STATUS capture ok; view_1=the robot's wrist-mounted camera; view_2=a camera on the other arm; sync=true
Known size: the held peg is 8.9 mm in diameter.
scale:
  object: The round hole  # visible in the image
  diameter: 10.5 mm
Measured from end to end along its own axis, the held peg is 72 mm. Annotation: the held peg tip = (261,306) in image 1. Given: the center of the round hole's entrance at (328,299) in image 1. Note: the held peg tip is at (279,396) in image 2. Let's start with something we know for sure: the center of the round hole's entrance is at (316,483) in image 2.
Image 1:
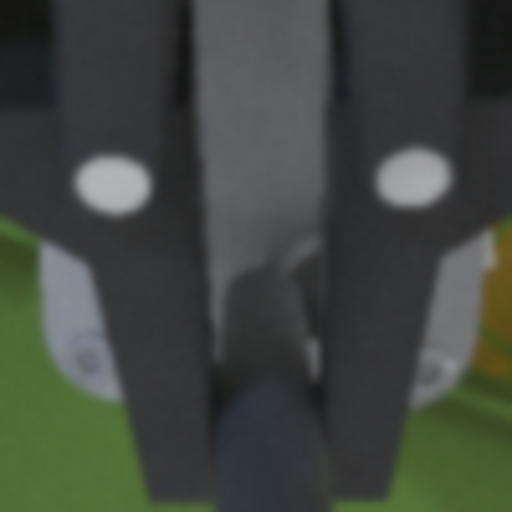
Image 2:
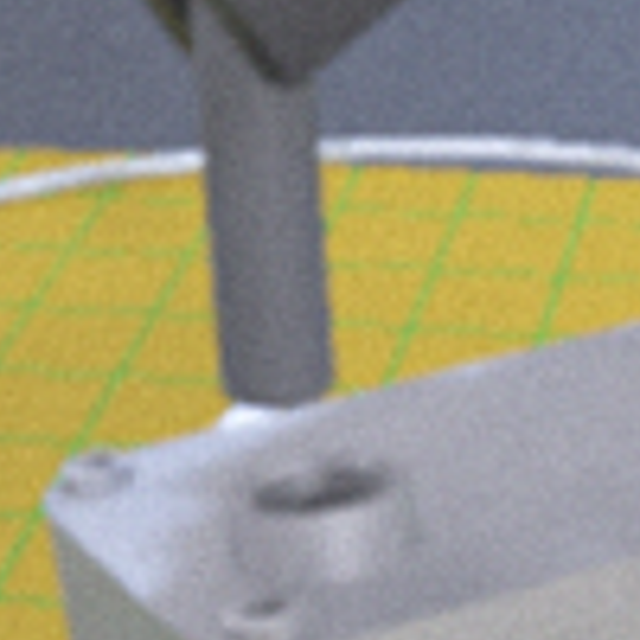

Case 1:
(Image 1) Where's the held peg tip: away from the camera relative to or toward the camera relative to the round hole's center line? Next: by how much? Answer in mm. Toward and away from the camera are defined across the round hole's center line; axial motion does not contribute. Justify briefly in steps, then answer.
Image 1: tip at (261,306), round hole at (328,299)
Image 2: tip at (279,396), round hole at (316,483)
Let g be the gap along the axis, d the offset away from image 1's camera, and s the offset to the right in image 1
s ≈ -7.4 mm
In image 1 it looks -0.4 mm out along the axis: 0.32 g + 0.94 d + 0.07 s = -0.4
In image 2 it looks 6.9 mm out along the axis: 0.94 g - 0.15 d - 0.3 s = 6.9
Solving: g = 4.7 mm, d = -1.5 mm
Final answer: toward, 1.5 mm

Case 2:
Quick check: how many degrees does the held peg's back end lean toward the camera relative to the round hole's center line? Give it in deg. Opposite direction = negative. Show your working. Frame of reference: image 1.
If it were straight, the held peg would be seen about 19° from end-on
It's seen about 16° from end-on
Its back end leans 19 - 16 = 3° toward the camera, so its tip points away from the camera
Final answer: 3

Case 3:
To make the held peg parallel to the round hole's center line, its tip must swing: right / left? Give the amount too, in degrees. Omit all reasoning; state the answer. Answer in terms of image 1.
right, 1°
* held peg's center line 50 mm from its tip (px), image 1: (271,485)
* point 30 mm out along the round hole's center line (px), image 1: (342,405)
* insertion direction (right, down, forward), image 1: [0.00, -0.51, 0.86]
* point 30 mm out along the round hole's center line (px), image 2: (262,89)
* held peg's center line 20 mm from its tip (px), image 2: (259,139)
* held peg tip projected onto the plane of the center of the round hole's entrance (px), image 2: (287,455)
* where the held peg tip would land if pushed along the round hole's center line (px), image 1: (261,291)
